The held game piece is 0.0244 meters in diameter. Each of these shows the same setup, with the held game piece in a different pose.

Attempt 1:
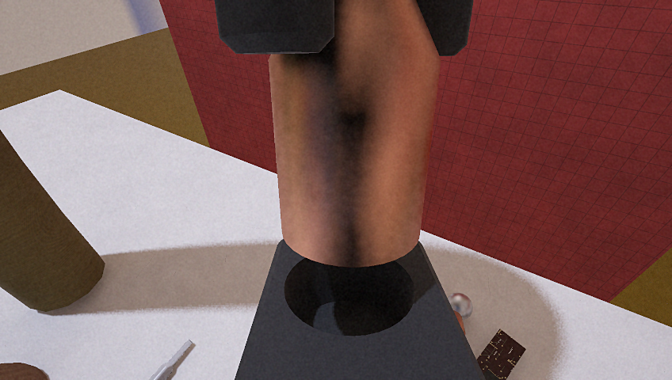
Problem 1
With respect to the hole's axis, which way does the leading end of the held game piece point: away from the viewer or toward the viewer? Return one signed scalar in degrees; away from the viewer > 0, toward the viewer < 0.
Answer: 0
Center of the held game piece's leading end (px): (350, 227)
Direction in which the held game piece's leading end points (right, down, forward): [0.00, 0.92, 0.39]

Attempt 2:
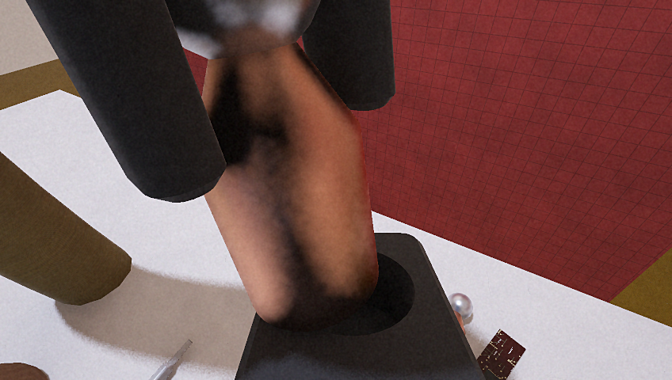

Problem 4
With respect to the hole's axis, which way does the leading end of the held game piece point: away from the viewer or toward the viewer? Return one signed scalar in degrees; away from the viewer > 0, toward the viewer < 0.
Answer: 7
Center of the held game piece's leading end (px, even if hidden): (314, 275)
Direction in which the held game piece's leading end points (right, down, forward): [0.16, 0.85, 0.50]

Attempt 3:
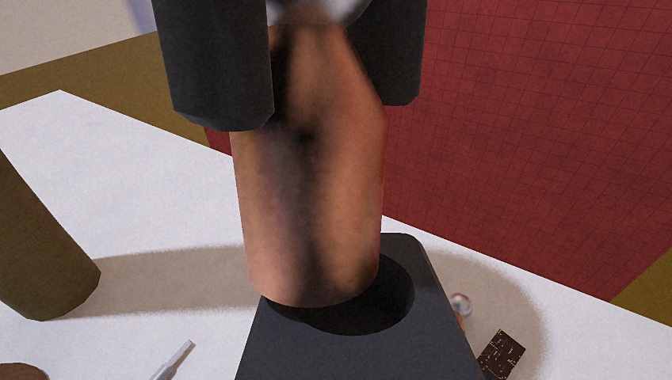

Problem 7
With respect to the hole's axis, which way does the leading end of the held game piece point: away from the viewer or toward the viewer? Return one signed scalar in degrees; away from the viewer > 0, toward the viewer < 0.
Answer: 0
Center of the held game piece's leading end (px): (314, 262)
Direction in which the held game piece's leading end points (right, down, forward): [0.00, 0.92, 0.39]

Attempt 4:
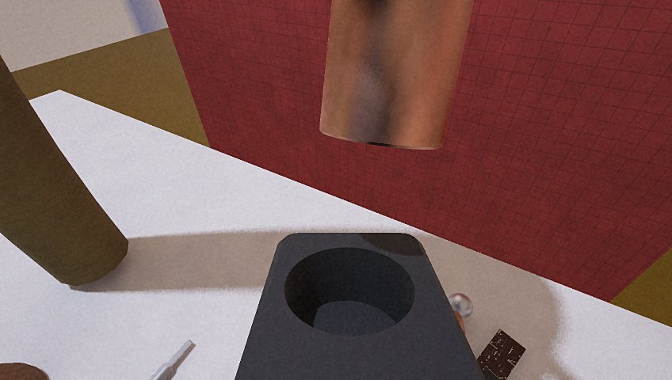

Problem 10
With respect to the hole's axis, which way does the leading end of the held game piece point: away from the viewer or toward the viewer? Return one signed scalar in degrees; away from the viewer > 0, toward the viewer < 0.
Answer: -7
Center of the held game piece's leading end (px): (379, 138)
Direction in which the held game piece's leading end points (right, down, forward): [-0.12, 0.95, 0.28]

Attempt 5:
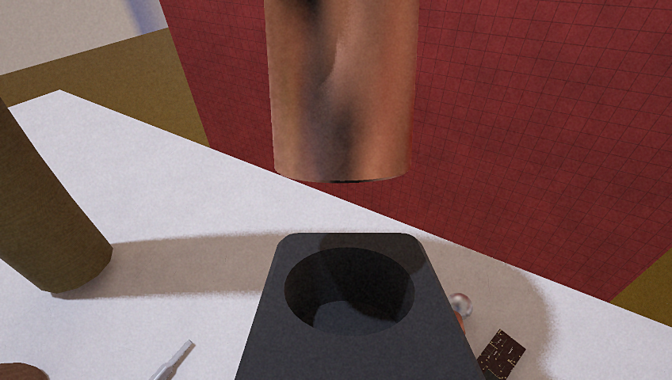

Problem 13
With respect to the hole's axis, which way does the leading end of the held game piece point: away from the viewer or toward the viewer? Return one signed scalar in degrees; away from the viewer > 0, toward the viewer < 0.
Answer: -7
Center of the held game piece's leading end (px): (342, 167)
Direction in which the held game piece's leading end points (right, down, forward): [0.01, 0.96, 0.26]

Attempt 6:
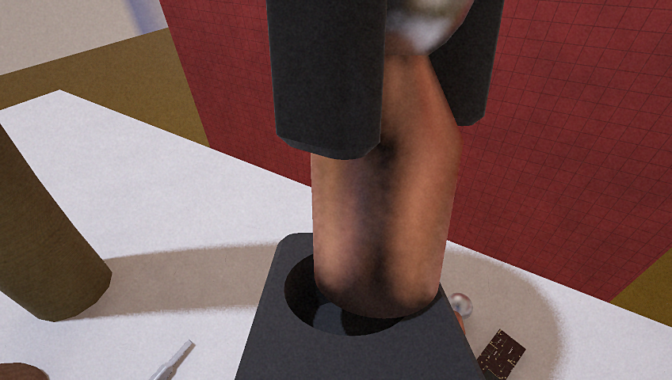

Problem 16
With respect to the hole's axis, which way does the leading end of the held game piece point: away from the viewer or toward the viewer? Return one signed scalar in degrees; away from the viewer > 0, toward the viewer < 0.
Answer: 1
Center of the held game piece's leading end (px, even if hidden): (375, 272)
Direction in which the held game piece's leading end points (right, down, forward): [0.00, 0.92, 0.40]

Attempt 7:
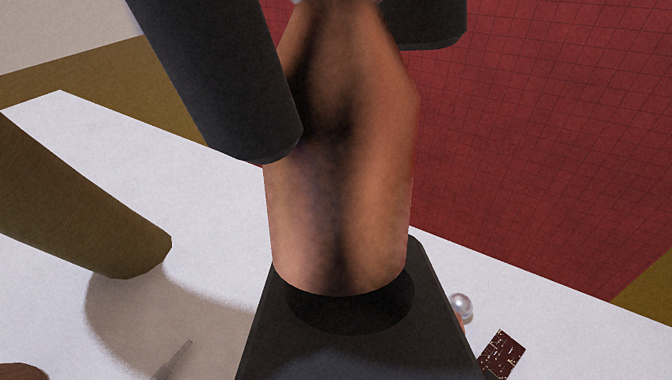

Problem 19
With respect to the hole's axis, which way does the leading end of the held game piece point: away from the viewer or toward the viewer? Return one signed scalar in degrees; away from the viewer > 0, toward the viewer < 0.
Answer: 0
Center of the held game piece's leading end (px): (338, 252)
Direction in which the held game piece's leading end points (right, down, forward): [0.01, 0.92, 0.39]

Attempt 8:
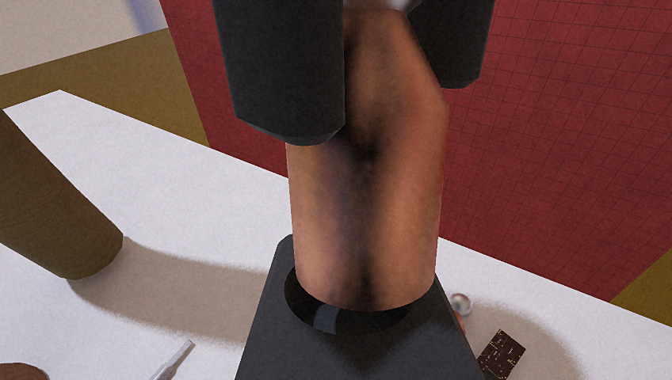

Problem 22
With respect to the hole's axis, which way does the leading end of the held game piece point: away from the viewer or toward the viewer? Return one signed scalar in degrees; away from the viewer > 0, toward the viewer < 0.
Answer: -4
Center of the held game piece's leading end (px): (363, 266)
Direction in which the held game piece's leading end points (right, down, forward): [0.03, 0.95, 0.32]
